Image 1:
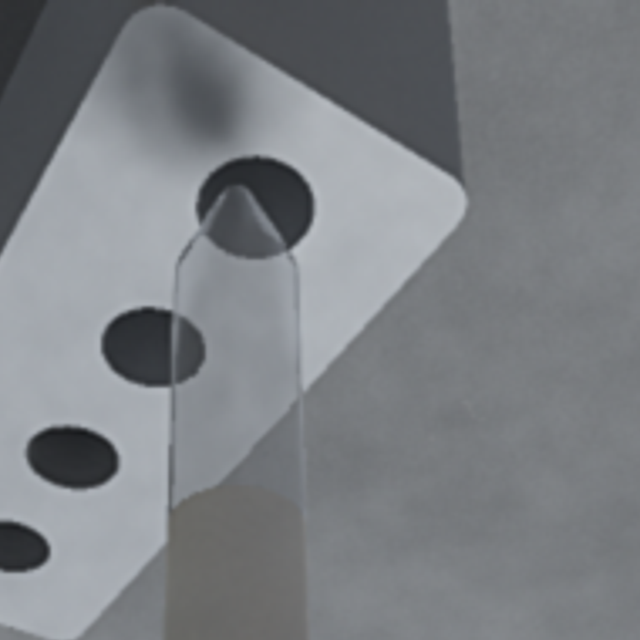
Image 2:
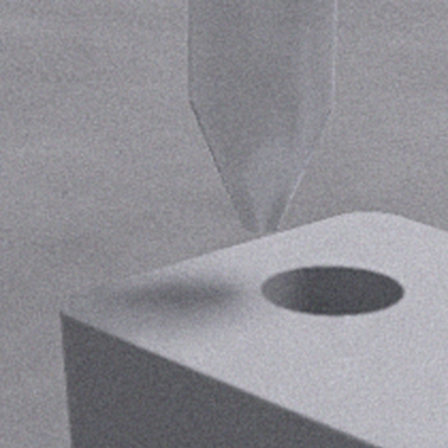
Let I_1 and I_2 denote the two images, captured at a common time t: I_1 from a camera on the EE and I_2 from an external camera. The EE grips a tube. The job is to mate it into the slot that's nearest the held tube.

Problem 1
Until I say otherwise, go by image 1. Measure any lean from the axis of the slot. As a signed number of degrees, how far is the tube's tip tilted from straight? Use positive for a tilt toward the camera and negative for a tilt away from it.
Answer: +2°
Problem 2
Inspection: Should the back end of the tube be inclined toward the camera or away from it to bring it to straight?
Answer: The back end should be inclined 2° toward the camera.
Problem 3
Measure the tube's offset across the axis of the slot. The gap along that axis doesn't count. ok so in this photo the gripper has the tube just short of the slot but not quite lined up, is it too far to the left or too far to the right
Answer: too far to the left
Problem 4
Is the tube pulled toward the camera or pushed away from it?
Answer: pulled
